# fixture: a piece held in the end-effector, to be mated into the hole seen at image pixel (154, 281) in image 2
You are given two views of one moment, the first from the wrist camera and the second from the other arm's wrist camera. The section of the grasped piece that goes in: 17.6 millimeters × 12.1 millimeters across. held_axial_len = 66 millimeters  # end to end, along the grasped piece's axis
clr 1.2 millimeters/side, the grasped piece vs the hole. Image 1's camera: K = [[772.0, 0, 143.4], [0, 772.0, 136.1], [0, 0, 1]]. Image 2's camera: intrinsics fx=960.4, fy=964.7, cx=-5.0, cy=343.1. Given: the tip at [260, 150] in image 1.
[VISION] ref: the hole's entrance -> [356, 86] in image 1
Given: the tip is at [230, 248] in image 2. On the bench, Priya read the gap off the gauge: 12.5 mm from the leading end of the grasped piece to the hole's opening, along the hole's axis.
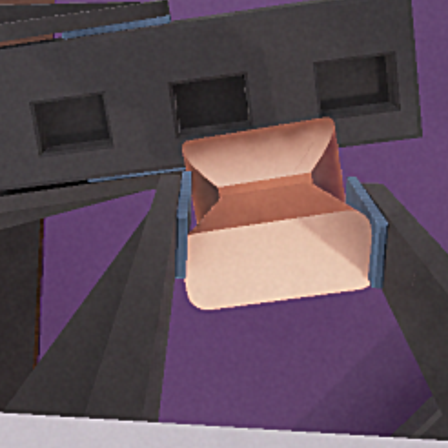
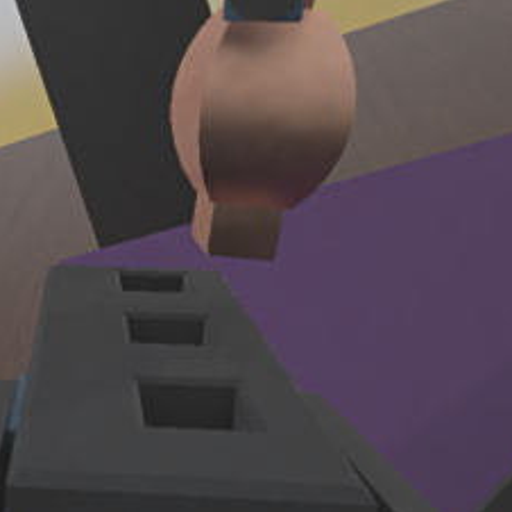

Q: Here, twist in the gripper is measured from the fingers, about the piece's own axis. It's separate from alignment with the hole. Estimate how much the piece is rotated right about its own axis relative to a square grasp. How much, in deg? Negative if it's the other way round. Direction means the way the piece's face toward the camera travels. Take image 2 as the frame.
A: 12
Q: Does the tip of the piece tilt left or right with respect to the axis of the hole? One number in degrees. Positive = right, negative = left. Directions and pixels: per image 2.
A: -4
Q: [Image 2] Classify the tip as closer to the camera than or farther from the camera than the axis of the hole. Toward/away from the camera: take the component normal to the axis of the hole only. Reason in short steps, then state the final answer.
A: Image 2: tip at [230, 248], hole at [154, 281]
Image 1: tip at [260, 150], hole at [356, 86]
Let g be the gap along the axis, d the offset away from image 2's camera, and s the offset to the right in image 2
s ≈ 14.4 mm
In image 2 it looks 6.6 mm out along the axis: 0.98 g + 0.2 d - 0.01 s = 6.6
In image 1 it looks -7.9 mm out along the axis: 0.23 g + 0.74 d + 0.63 s = -7.9
Solving: g = 12.3 mm, d = -26.8 mm
=> Closer
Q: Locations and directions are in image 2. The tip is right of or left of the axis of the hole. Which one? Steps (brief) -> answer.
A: Tip at [230, 248], hole at [154, 281]
Gap along the axis ≈ 12.5 mm
Pushed straight in, it lands at [225, 314]
Its miss has a component of 72.6 px right
Scale that way ≈ 5.03 px/mm
Offset = 72.6 / 5.03 = 14.4 mm
=> Right
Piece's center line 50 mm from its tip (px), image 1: [271, 225]
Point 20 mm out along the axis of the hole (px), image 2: [160, 188]
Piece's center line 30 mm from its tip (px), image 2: [258, 80]
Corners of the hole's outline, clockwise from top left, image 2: [119, 270], [183, 273], [193, 292], [122, 289]
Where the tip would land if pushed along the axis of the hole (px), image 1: [257, 139]
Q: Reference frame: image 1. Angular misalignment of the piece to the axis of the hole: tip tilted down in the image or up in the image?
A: Up
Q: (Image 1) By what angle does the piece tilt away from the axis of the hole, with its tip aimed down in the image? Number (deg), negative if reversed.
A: -4
